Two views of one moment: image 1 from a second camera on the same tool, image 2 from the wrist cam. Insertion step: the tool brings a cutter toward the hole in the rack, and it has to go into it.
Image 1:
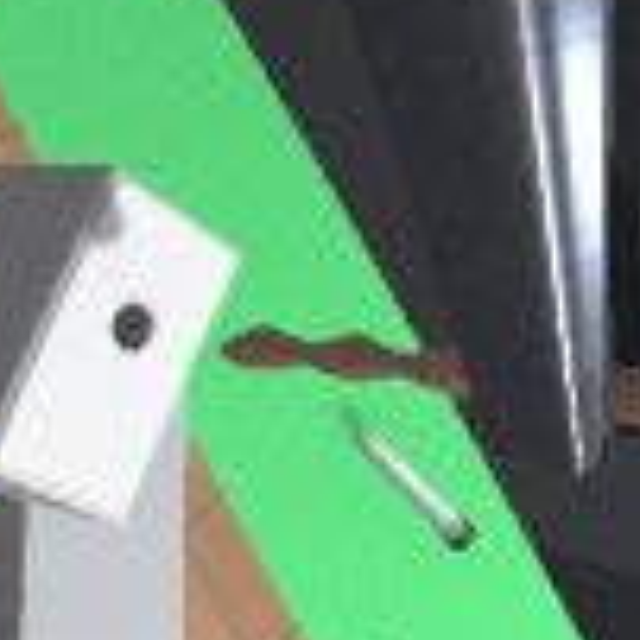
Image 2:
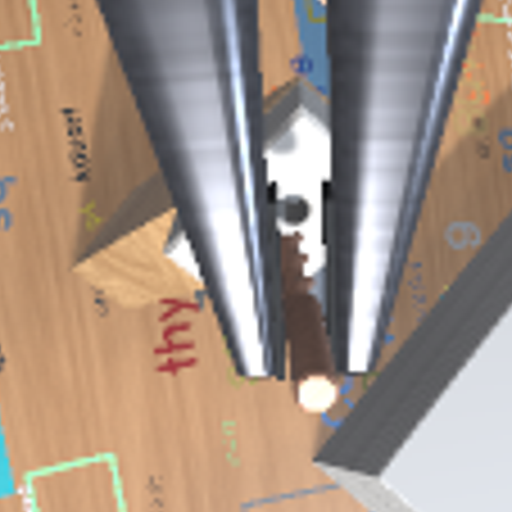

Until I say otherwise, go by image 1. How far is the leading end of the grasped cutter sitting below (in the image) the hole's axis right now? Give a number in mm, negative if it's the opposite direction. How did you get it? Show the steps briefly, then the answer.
Leading end at (235, 344), hole at (134, 325)
Gap along the axis ≈ 14.4 mm
Pushed straight in, it lands at (130, 328)
Its miss has a component of 3.2 px toward the bottom of the picture
Scale that way ≈ 10.64 px/mm
Offset = 3.2 / 10.64 = 0.3 mm
Final answer: 0.3
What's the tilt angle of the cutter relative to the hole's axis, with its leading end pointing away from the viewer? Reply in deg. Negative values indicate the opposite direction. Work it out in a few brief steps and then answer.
If it were straight, the cutter would be seen about 44° from end-on
It's seen about 45° from end-on
Its tail end leans 45 - 44 = 1° away from the viewer, so its leading end points toward the viewer
Final answer: -1
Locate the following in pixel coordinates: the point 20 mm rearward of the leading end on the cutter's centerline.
(416, 364)
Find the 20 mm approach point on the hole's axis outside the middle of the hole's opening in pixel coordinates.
(285, 350)
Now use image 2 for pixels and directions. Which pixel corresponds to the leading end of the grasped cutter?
(289, 239)
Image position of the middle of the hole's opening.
(293, 209)
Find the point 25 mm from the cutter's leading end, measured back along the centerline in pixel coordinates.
(299, 296)
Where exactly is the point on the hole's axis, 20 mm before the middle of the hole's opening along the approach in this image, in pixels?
(293, 251)
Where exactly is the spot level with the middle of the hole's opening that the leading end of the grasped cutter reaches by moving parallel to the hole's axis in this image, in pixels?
(289, 210)
